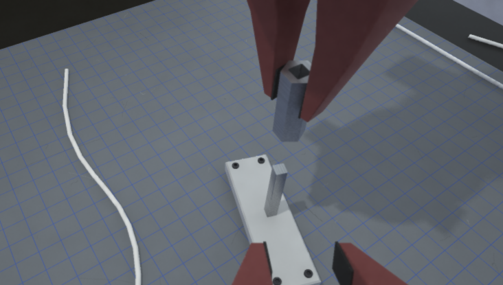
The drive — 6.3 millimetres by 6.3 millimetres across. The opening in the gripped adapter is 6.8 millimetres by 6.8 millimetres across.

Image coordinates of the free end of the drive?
(280, 168)
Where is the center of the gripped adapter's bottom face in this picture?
(288, 131)
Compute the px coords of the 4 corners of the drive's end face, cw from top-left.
(272, 165), (283, 163), (288, 172), (276, 174)
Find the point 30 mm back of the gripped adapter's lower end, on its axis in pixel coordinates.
(297, 82)
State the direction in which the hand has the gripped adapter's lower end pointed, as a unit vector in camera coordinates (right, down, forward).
[0.03, 0.57, 0.82]
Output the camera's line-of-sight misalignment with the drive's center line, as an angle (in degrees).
38°
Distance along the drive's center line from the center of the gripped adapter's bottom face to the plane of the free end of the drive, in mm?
28 mm
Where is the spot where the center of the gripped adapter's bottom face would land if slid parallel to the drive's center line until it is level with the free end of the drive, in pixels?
(280, 169)
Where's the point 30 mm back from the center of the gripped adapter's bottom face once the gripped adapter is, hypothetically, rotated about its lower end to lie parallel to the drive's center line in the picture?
(300, 79)
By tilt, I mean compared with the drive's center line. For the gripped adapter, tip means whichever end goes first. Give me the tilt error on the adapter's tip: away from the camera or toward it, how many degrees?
Away from the camera, 4°
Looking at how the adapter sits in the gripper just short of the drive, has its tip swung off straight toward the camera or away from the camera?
Its tip has swung 4° away from the camera.
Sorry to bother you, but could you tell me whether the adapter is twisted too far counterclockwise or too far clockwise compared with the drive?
Counterclockwise
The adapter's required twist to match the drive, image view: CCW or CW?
CW
